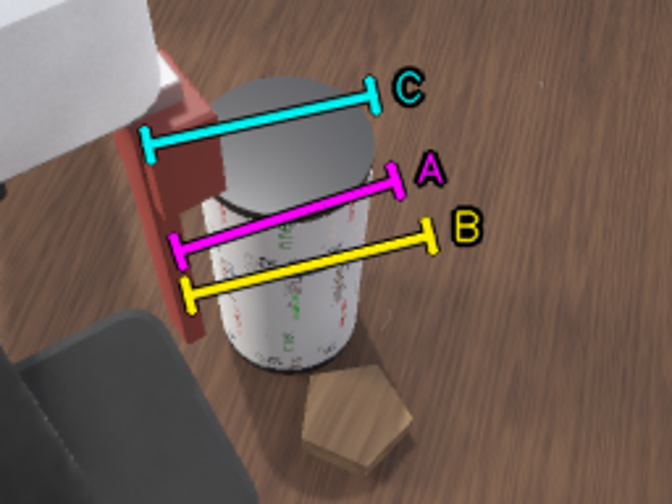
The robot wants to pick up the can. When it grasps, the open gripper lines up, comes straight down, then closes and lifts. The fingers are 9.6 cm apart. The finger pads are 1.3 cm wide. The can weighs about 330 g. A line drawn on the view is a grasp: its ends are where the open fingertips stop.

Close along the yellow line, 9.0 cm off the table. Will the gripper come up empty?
Yes
